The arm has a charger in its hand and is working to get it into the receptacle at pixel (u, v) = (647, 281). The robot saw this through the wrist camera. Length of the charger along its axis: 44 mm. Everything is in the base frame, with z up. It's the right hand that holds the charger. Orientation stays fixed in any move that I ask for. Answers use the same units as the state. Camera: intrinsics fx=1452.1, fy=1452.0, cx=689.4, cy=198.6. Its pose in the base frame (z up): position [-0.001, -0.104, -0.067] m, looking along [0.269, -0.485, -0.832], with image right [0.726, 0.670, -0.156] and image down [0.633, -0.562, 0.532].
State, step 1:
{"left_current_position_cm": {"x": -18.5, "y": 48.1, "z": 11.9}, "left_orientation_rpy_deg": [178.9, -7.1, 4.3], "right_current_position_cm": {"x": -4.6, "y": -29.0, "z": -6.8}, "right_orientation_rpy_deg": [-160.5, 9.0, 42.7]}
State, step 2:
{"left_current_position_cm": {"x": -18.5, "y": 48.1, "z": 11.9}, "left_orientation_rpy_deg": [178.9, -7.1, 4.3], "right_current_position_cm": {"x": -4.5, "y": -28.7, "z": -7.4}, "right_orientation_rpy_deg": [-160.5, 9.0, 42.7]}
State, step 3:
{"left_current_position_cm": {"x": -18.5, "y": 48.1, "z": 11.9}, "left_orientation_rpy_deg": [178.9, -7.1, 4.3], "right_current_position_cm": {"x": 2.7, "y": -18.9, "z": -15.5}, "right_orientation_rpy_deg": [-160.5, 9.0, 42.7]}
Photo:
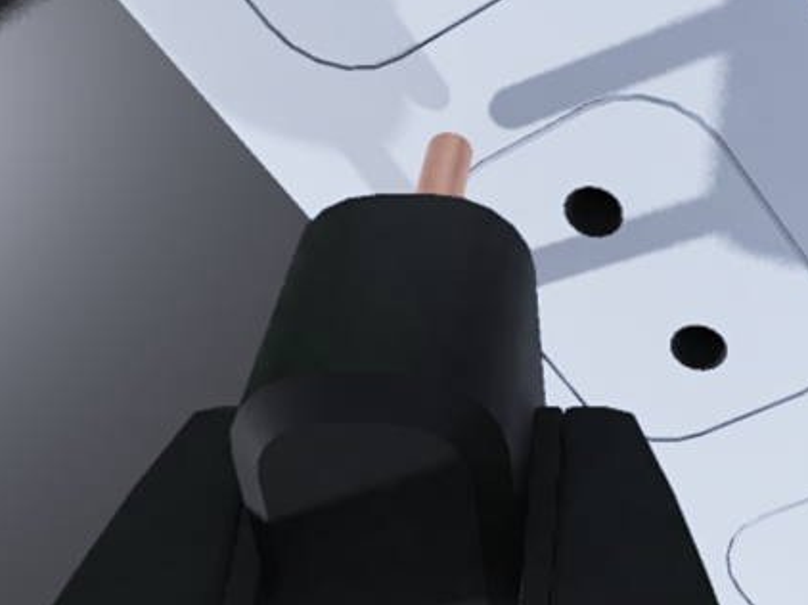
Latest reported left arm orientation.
[178.9, -7.1, 4.3]
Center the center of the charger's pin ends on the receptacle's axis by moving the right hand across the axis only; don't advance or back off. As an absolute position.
{"x": 4.5, "y": -18.1, "z": -15.5}
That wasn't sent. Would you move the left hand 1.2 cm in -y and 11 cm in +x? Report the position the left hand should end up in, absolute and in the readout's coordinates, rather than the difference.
{"x": -7.5, "y": 46.9, "z": 11.9}
